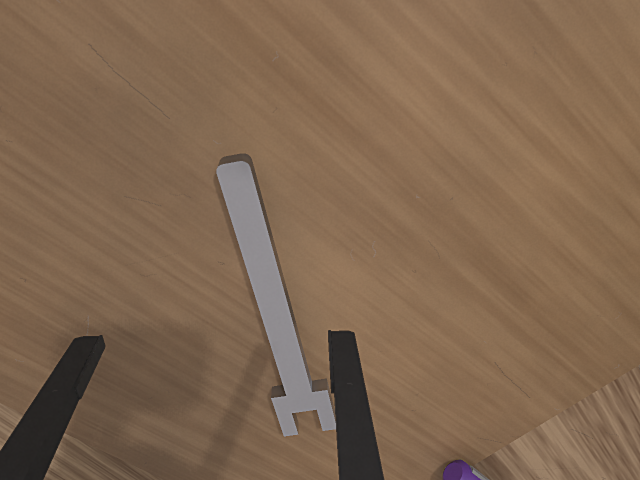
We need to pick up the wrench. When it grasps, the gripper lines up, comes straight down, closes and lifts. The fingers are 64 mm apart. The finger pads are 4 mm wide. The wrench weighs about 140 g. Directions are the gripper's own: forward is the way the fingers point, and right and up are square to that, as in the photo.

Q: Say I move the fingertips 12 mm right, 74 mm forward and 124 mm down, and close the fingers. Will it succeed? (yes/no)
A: yes

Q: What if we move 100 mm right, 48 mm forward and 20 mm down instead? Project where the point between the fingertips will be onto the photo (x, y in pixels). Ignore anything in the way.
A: [498, 286]

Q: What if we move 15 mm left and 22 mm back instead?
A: [143, 400]

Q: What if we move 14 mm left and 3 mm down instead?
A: [170, 347]

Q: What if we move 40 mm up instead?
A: [198, 216]
